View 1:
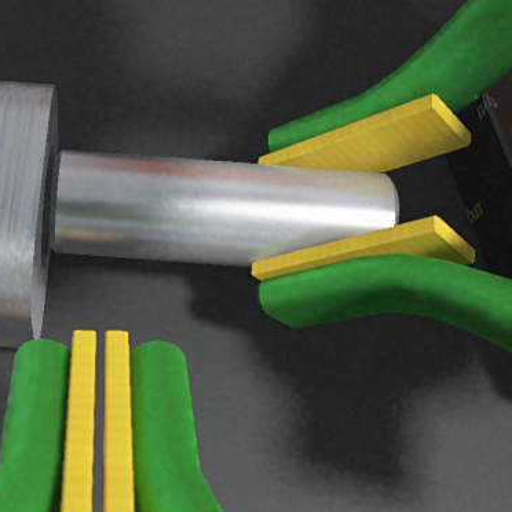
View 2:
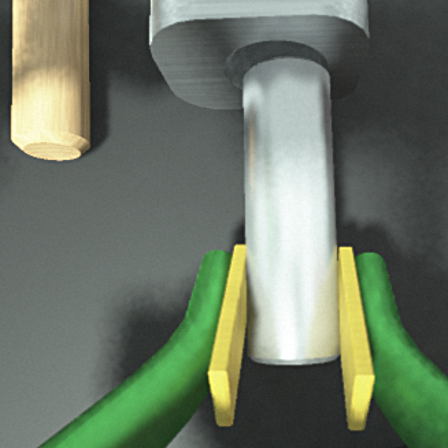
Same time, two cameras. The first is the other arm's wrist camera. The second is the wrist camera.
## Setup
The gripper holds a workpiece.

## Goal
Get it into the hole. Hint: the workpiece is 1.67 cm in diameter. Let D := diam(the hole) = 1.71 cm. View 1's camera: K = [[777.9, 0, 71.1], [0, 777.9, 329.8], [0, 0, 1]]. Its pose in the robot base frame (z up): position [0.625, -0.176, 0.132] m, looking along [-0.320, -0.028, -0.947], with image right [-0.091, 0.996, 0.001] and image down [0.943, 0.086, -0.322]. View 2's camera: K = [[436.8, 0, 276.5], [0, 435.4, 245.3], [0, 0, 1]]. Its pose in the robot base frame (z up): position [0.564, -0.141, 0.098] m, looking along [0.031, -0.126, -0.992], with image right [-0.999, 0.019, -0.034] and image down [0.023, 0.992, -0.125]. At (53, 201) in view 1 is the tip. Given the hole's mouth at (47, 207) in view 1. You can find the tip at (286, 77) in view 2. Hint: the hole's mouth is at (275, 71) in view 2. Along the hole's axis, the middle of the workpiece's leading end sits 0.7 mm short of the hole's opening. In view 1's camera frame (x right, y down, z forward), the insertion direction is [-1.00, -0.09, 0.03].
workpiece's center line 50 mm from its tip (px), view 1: (358, 224)
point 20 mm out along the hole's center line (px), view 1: (170, 217)
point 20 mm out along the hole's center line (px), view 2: (277, 171)
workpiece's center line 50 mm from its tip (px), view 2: (293, 338)
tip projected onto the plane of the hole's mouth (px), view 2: (286, 73)
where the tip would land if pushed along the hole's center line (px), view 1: (49, 200)
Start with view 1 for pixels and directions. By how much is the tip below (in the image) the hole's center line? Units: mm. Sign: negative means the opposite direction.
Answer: -1
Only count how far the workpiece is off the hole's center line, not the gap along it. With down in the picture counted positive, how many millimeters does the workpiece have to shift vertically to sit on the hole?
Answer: 1 mm
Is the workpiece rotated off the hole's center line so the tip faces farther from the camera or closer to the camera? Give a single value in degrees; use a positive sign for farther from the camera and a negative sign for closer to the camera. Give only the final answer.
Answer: 0
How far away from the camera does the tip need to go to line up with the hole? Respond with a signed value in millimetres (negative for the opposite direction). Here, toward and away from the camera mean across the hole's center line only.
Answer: -2
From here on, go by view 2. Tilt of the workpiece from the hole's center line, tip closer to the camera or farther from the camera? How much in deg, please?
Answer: 0 deg
